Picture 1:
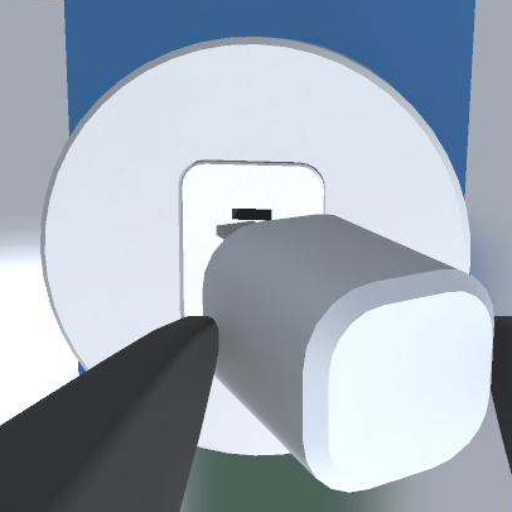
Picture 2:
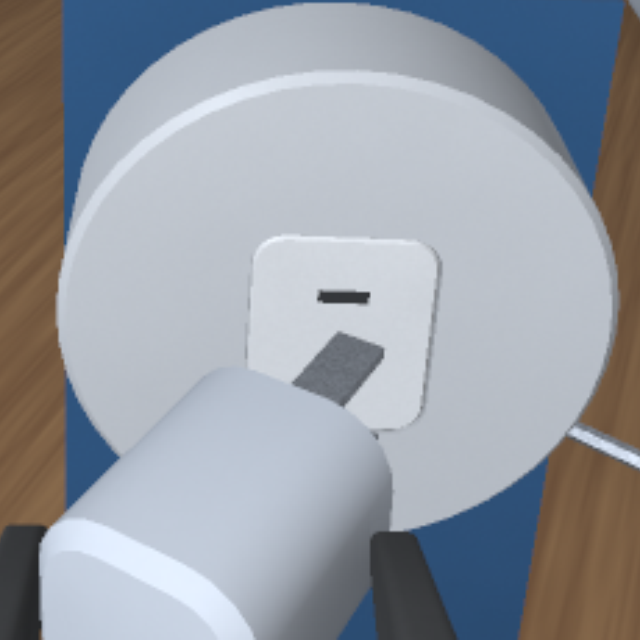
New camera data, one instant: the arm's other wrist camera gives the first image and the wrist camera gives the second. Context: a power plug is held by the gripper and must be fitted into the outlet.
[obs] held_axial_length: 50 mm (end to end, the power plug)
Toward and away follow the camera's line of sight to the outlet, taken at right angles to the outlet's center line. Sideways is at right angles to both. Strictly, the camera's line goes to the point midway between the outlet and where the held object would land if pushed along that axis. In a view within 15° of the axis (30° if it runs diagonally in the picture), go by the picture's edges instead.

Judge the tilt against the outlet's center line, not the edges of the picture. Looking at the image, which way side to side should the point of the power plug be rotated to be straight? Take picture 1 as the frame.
Right
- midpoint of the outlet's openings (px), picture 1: (251, 250)
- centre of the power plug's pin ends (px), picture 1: (234, 265)
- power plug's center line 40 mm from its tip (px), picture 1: (367, 355)
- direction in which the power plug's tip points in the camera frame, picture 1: [-0.51, -0.21, 0.83]
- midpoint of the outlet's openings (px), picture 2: (340, 337)
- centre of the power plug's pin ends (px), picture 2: (359, 386)
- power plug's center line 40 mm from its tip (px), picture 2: (189, 595)
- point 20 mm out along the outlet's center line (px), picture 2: (354, 443)
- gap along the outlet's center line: 10 mm
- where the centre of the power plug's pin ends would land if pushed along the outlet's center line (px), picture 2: (351, 337)
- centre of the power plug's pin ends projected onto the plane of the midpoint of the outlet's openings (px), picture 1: (242, 250)
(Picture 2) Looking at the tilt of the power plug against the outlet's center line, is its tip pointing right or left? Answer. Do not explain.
right
